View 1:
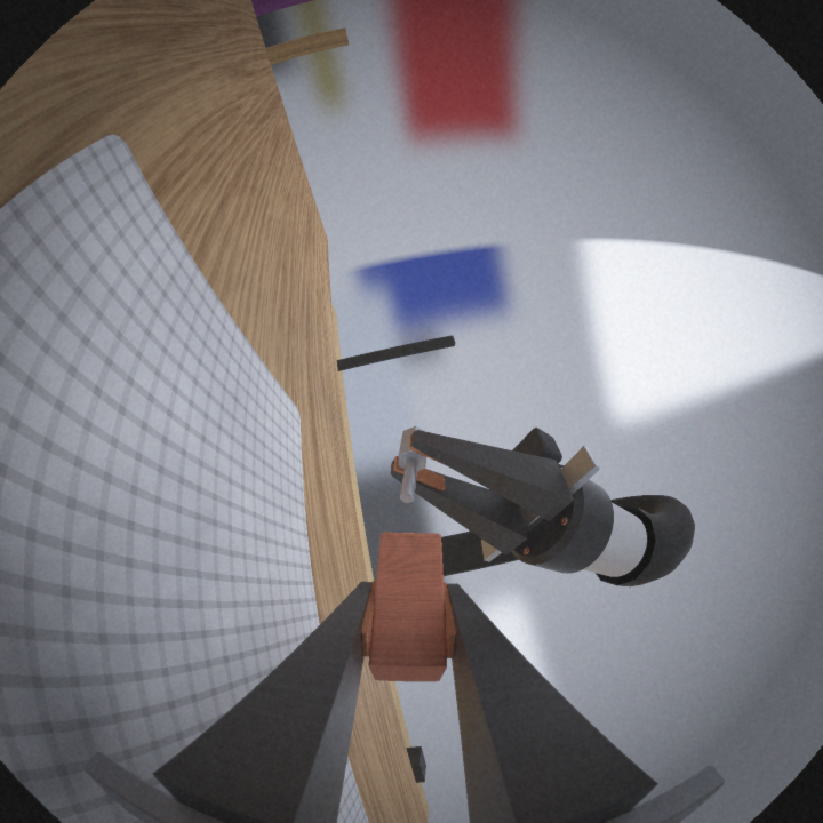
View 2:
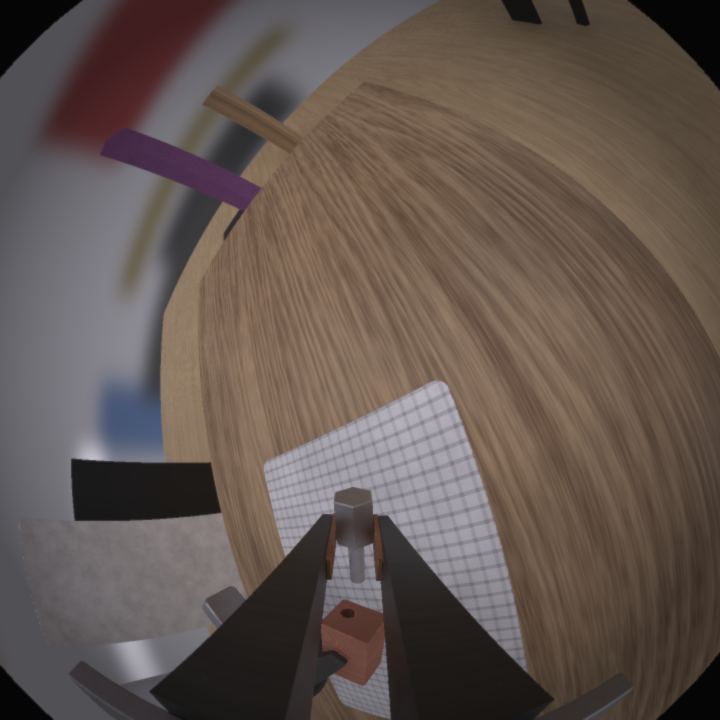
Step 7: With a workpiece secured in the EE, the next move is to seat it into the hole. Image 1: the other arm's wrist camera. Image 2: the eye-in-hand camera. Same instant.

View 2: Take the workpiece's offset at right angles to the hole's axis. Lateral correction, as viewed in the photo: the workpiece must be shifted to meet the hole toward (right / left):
Left
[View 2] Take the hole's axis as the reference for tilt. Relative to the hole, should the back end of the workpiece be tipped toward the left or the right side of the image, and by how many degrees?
Toward the right side, 4 degrees
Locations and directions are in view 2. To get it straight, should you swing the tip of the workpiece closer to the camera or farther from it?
closer
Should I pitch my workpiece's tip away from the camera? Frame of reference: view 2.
No.
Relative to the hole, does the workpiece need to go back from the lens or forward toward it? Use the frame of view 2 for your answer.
Back from the lens, 3.1 mm.
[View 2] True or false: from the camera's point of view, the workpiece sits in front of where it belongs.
True
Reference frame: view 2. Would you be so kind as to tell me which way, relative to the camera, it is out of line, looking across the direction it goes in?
Toward the camera
